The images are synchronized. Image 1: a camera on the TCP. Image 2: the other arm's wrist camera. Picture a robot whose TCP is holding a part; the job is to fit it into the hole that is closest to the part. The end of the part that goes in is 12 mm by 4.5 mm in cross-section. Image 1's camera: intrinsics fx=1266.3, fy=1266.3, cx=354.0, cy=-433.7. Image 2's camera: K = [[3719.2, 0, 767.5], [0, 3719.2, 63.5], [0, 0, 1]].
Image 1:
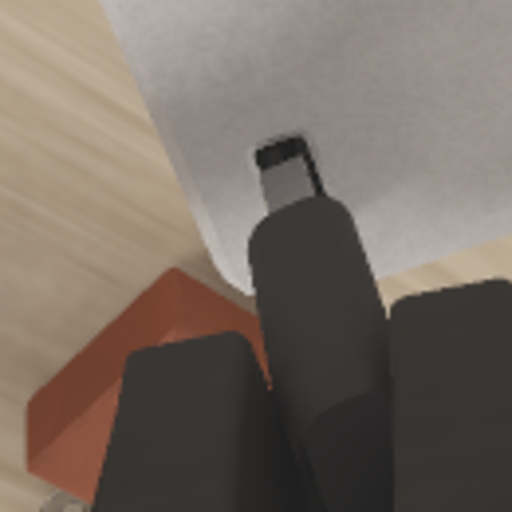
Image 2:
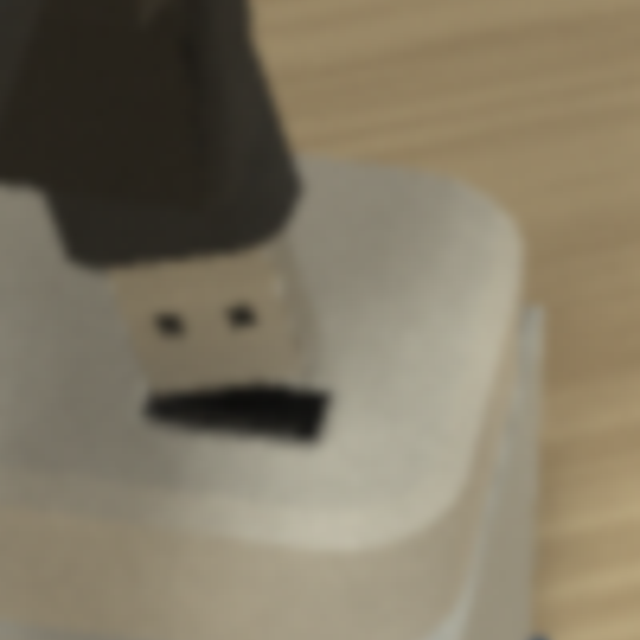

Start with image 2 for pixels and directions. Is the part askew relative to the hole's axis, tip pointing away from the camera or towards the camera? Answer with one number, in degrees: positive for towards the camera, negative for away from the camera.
12
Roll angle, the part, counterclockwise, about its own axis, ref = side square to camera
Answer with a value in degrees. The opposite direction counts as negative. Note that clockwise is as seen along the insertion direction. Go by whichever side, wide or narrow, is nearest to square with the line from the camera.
-25
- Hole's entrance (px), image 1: (295, 189)
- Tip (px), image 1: (299, 220)
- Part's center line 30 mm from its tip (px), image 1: (355, 426)
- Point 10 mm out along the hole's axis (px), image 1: (307, 275)
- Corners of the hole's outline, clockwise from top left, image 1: (251, 150), (303, 133), (338, 226), (288, 243)
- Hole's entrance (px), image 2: (237, 405)
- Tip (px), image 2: (238, 368)
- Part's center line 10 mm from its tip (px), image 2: (195, 250)
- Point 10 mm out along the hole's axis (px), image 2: (234, 301)
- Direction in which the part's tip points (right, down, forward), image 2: [0.22, 0.85, 0.48]
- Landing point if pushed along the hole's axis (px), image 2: (239, 406)
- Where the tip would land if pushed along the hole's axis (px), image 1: (295, 190)
